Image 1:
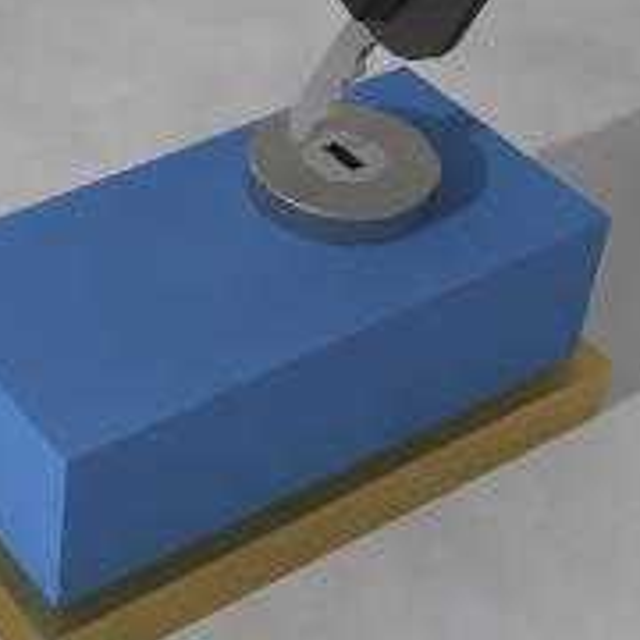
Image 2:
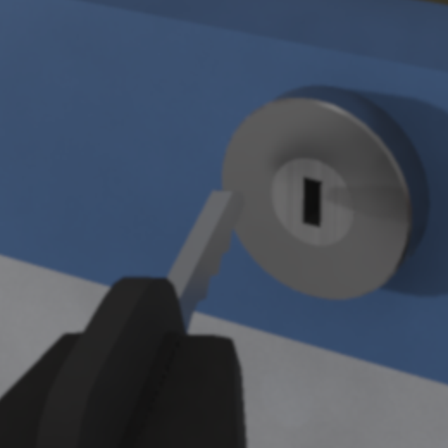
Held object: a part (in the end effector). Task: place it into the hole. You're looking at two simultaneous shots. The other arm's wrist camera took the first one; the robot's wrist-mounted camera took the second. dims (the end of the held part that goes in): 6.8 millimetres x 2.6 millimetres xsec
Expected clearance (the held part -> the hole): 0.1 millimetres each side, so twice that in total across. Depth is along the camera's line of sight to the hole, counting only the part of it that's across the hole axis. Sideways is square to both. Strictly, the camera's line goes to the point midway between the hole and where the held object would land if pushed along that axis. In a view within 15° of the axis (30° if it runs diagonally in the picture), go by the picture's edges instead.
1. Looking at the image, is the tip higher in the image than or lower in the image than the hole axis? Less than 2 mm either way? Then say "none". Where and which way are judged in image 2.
Higher
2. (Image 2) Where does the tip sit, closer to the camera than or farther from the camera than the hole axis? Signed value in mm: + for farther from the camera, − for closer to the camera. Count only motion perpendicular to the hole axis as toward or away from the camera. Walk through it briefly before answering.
Image 2: tip at (233, 196), hole at (312, 202)
Image 1: tip at (299, 140), hole at (344, 156)
Let g be the gap along the axis, d the offset away from image 2's camera, and s the offset downward in image 2
s ≈ -6.8 mm
In image 2 it looks 7.4 mm out along the axis: 0.65 g + 0.76 d + 0.03 s = 7.4
In image 1 it looks 1.3 mm out along the axis: 0.81 g - 0.59 d - 0.01 s = 1.3
Solving: g = 5.4 mm, d = 5.4 mm
=> 5.4
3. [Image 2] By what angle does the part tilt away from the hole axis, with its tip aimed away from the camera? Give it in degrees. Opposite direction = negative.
4
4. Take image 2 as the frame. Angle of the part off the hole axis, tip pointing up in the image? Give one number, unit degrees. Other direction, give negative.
21
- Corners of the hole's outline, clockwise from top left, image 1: (322, 147), (336, 141), (366, 165), (351, 171)
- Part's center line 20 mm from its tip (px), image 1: (363, 40)
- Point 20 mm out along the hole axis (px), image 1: (360, 48)
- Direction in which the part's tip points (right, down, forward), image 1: [-0.39, 0.74, 0.54]
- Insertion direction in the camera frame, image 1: [-0.03, 0.82, 0.57]
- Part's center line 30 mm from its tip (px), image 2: (143, 380)
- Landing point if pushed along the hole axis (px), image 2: (257, 180)
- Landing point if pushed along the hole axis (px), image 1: (295, 169)
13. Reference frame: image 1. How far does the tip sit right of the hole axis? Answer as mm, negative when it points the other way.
-7.0
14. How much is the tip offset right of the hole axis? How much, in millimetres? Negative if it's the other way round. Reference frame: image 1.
-7.0
